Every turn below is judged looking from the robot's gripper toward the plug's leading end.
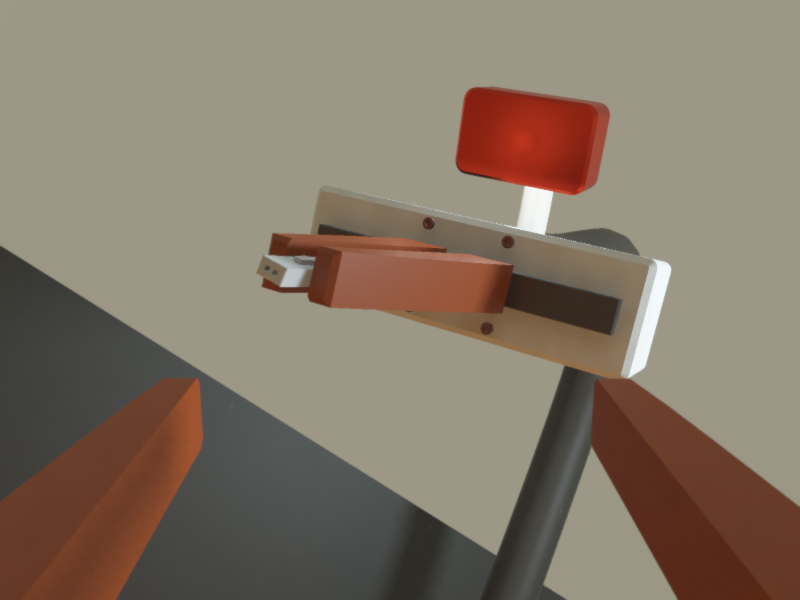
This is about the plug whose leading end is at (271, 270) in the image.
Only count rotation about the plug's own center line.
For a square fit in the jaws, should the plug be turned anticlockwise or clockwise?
clockwise

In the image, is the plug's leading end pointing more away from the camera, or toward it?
toward

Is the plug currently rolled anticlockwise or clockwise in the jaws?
anticlockwise
